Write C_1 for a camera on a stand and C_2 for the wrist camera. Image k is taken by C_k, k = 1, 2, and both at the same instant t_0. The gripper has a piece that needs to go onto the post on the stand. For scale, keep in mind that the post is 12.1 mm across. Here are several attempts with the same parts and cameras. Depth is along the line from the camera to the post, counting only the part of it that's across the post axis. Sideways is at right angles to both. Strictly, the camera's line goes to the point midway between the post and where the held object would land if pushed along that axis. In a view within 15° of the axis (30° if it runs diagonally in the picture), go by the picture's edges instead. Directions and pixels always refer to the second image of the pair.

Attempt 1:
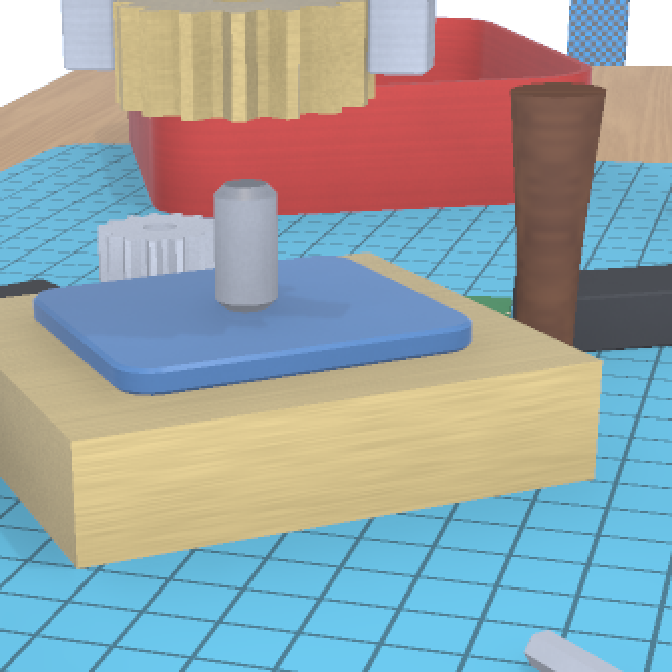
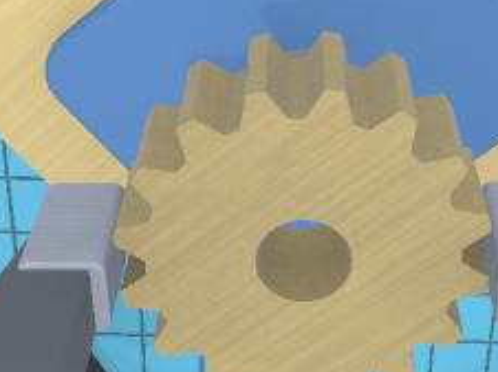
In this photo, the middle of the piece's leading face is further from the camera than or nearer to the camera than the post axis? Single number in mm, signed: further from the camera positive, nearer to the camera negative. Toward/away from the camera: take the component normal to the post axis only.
0.0
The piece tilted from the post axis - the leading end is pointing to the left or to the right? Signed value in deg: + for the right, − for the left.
0
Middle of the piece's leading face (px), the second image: (303, 191)

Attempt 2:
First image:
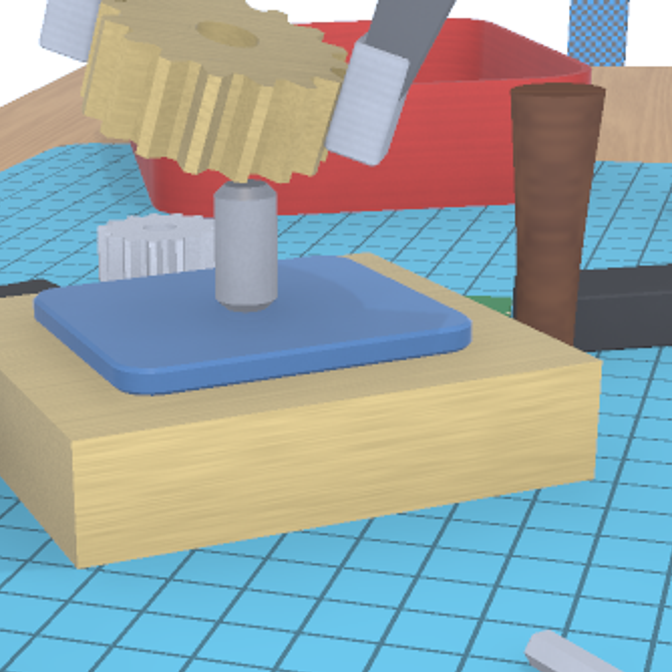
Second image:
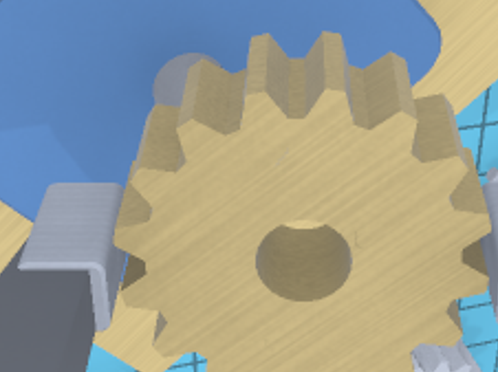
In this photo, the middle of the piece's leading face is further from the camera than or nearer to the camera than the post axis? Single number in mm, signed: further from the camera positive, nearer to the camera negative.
3.4
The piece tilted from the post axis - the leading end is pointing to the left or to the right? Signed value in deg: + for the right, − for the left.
14
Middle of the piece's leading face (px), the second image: (303, 191)

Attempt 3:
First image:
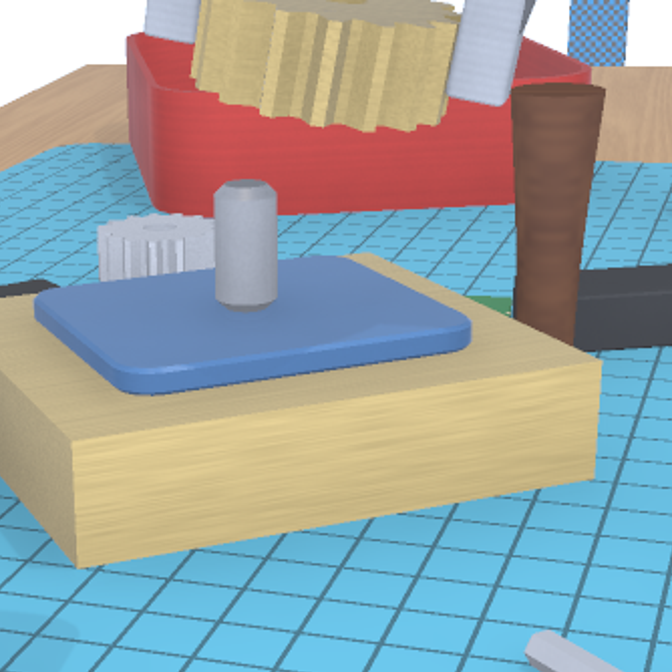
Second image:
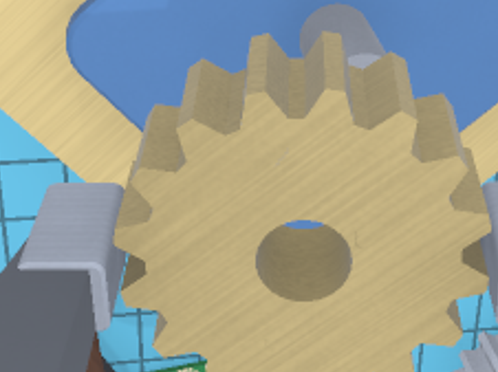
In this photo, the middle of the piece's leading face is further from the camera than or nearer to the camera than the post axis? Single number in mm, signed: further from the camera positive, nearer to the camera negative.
1.2
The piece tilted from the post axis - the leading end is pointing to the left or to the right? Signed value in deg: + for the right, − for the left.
9
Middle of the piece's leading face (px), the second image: (303, 191)

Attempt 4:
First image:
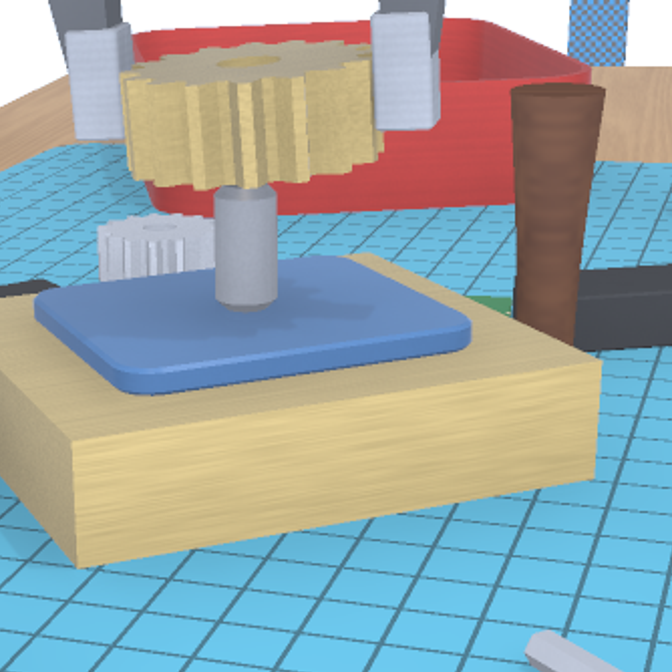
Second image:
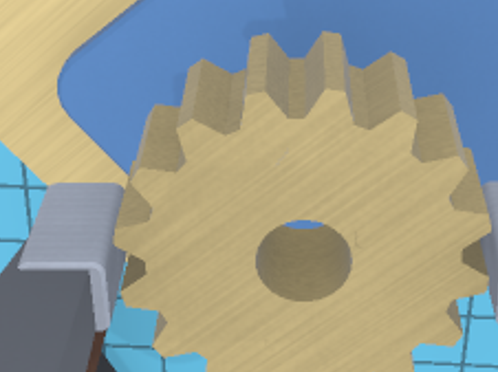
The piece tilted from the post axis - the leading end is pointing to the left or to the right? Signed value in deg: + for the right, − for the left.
-3
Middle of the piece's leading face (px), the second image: (303, 191)

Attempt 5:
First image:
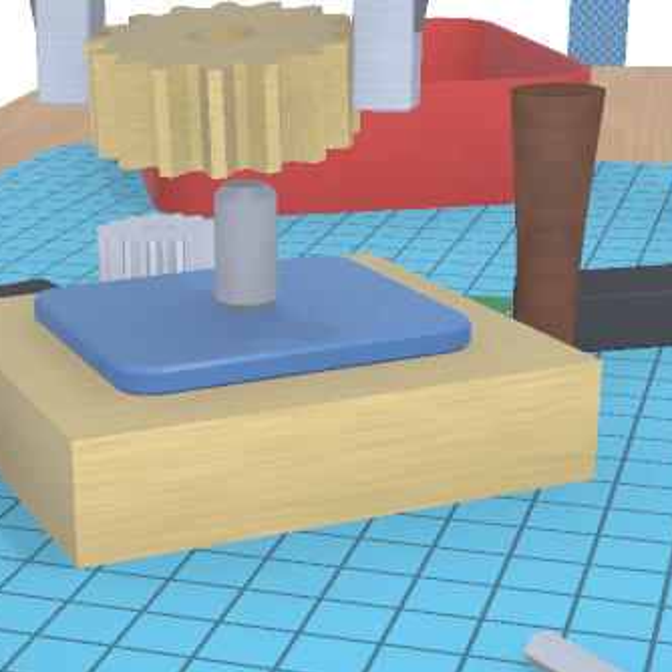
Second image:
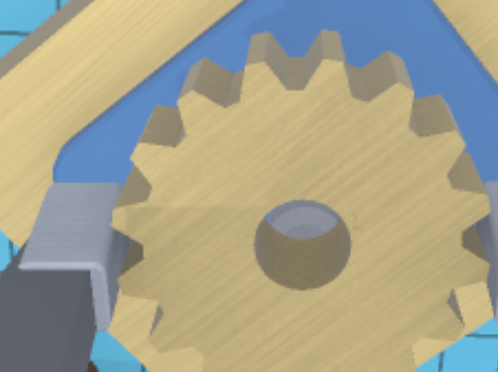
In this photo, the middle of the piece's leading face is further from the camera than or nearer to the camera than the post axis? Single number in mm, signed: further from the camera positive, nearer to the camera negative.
-14.4
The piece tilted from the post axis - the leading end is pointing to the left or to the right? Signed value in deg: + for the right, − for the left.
0
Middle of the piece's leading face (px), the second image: (303, 198)
